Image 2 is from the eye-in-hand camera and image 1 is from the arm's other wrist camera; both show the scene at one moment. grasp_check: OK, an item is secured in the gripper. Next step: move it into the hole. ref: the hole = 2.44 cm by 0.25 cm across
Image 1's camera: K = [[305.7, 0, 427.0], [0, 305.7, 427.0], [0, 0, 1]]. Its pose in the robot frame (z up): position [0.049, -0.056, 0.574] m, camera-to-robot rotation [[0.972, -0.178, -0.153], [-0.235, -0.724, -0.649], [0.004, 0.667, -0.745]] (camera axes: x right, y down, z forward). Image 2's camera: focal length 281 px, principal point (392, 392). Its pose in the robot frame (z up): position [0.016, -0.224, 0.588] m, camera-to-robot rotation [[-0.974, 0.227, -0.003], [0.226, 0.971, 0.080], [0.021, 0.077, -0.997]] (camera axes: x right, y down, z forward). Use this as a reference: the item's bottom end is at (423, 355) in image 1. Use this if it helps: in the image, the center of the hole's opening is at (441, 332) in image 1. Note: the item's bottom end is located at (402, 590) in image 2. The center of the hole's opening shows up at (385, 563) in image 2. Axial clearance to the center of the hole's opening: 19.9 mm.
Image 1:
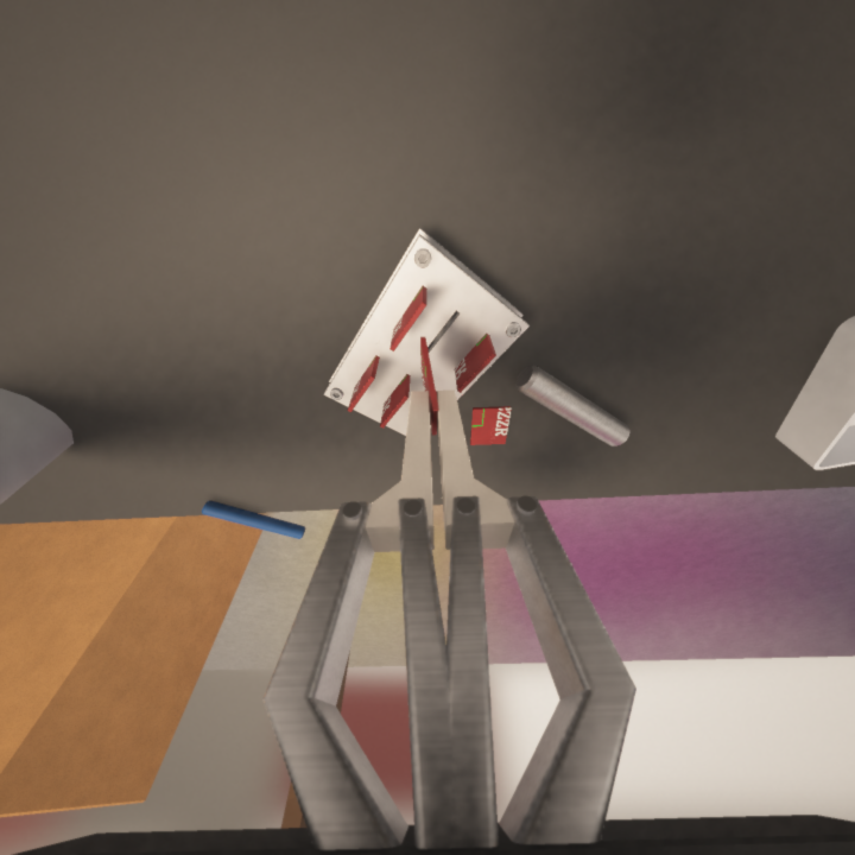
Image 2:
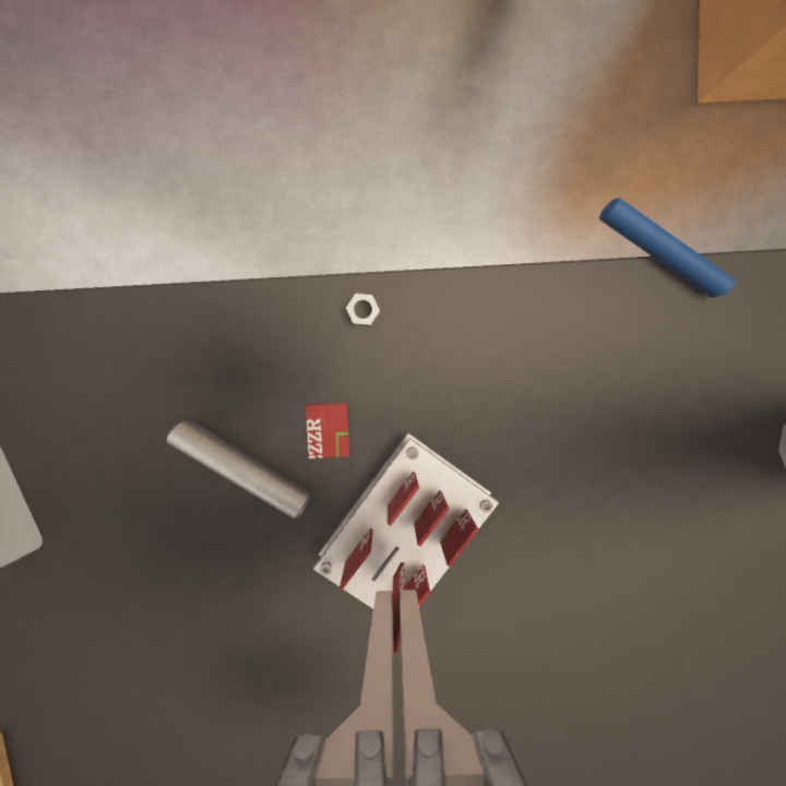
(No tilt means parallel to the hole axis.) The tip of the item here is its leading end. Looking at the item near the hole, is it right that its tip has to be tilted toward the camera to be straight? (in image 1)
No
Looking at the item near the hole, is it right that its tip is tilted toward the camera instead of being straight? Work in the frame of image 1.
Yes
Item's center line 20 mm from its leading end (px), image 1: (430, 396)
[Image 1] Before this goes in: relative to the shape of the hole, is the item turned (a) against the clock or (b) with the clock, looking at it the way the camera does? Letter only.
a
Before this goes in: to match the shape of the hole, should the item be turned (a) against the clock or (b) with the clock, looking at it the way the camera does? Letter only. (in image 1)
b
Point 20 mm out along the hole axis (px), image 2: (385, 591)
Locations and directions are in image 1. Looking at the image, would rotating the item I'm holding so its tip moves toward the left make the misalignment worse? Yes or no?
Yes
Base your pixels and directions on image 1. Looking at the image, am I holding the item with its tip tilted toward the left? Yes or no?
Yes
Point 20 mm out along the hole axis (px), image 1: (443, 353)
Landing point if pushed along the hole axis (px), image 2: (400, 562)
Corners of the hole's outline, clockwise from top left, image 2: (396, 545), (399, 548), (374, 581), (370, 579)
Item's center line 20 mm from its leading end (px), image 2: (398, 603)
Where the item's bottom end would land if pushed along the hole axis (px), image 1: (423, 334)
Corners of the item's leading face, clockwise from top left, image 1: (420, 336), (425, 335), (425, 370), (420, 371)
